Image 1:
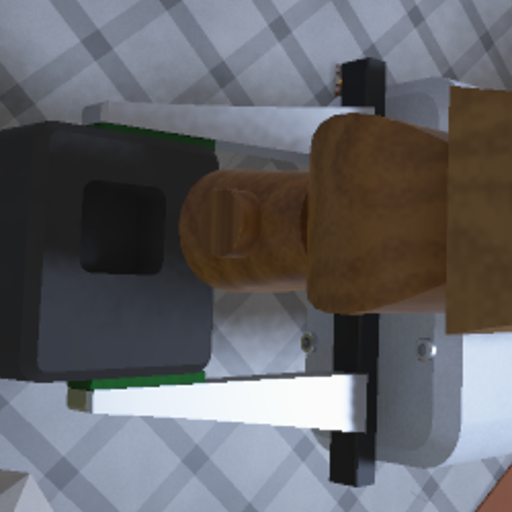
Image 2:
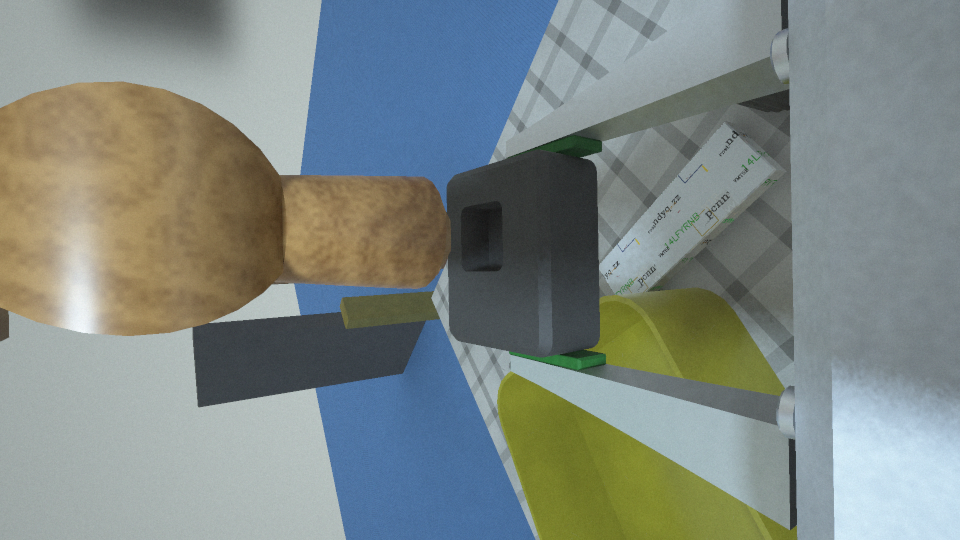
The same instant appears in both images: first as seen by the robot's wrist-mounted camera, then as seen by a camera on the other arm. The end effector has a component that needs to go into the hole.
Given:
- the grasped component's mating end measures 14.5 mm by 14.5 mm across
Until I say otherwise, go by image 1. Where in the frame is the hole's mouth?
(124,228)

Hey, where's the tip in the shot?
(224,233)

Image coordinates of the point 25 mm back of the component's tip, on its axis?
(334,228)

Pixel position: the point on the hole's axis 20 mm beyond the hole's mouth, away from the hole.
(201,224)

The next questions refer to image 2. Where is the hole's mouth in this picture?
(480,237)

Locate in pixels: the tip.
(441,236)

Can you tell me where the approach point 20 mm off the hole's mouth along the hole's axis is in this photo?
(398,235)

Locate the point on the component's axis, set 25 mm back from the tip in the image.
(301,232)

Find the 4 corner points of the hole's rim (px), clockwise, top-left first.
(460,207), (501,199), (503,271), (461,271)

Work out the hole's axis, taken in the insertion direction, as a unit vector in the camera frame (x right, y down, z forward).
[0.79, -0.02, 0.61]

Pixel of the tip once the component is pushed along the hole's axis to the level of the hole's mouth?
(504,238)

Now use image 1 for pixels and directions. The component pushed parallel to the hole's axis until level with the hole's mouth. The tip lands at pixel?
(167,236)

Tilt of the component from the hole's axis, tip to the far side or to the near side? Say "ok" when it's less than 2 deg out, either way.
ok

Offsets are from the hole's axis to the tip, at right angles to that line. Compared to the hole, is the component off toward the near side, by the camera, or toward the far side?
Toward the far side, 8 mm.

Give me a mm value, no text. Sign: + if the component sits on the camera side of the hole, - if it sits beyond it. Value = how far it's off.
-8

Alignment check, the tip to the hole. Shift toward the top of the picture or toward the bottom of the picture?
up

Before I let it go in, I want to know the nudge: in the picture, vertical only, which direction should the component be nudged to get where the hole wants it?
Up
